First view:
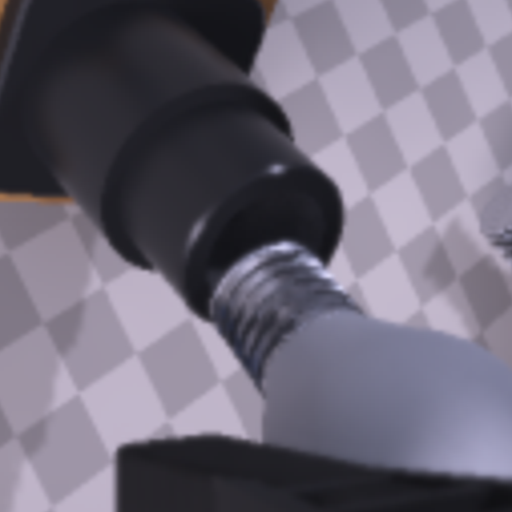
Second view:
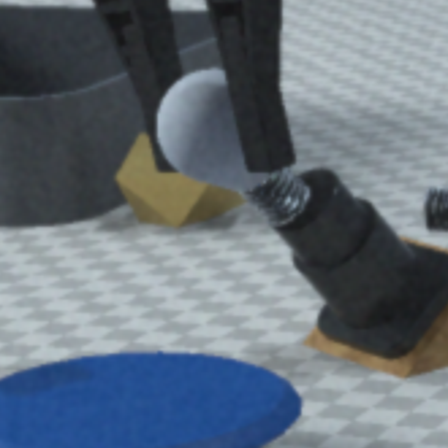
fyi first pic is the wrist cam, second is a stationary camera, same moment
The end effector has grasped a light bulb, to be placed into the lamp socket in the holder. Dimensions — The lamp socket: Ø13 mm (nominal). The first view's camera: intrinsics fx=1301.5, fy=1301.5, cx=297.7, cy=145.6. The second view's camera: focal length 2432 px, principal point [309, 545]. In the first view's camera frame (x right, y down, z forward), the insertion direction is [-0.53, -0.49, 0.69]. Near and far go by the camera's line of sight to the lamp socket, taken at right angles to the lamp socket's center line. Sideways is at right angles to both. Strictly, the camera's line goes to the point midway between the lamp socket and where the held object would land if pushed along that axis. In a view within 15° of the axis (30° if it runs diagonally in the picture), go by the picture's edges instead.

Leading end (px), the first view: [265, 291]
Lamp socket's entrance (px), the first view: [266, 249]
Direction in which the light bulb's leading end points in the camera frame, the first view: [-0.46, -0.48, 0.75]
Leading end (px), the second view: [289, 206]
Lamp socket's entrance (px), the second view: [302, 198]
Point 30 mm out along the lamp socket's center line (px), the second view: [225, 108]
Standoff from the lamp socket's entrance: 1.7 mm
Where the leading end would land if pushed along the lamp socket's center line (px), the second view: [293, 211]
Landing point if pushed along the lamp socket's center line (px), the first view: [256, 281]

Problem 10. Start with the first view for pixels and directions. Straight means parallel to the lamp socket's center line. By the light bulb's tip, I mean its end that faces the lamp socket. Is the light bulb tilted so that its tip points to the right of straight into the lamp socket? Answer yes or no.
yes

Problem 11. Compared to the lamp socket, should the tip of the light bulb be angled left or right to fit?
Left.

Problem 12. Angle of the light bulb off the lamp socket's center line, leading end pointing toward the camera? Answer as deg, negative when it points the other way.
-4

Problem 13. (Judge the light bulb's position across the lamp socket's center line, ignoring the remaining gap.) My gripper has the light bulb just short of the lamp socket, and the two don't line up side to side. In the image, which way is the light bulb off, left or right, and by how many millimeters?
Left, 2.8 mm

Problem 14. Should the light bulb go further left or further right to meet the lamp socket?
right

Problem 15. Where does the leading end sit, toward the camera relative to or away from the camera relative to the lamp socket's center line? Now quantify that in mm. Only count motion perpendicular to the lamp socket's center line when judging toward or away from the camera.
Away, 2.3 mm
